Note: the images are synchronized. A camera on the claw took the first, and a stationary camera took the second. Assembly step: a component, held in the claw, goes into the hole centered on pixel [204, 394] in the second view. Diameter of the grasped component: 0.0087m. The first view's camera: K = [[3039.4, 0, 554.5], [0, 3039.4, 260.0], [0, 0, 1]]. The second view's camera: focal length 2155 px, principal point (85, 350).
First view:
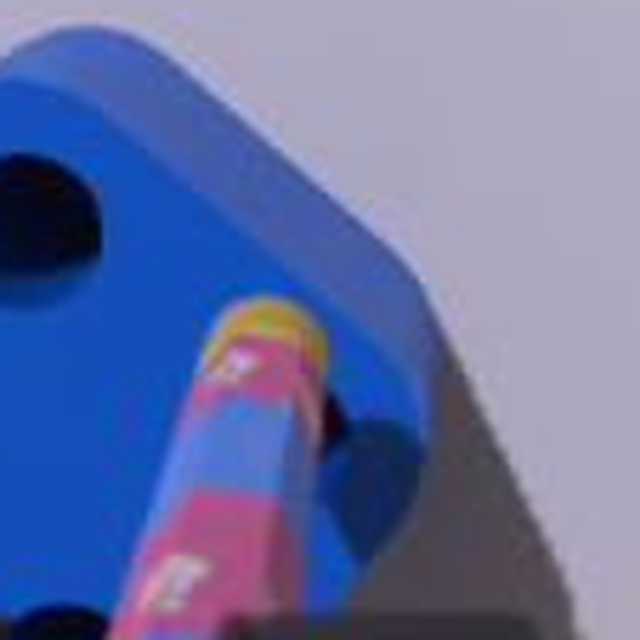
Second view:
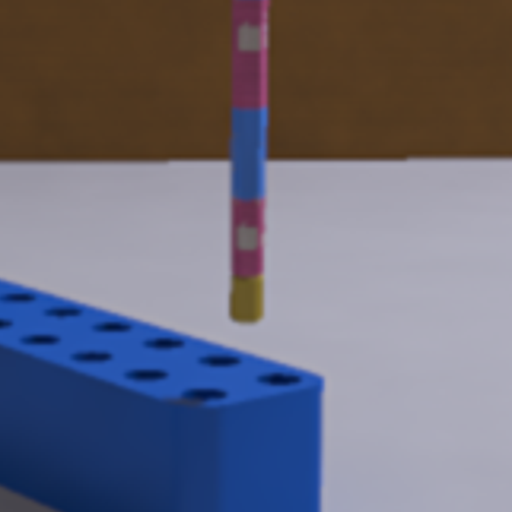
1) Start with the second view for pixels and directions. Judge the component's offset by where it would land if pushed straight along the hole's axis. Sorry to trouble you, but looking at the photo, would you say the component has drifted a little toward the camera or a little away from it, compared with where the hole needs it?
toward

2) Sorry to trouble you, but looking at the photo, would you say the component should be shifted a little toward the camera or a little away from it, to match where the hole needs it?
away

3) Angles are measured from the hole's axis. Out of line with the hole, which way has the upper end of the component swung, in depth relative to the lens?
Toward the lens

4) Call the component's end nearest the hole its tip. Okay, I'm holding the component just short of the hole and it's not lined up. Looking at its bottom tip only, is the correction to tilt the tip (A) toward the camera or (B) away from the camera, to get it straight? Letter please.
A

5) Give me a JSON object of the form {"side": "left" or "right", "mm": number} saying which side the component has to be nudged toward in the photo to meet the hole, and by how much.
{"side": "left", "mm": 10.8}

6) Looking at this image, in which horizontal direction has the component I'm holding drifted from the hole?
To the right.
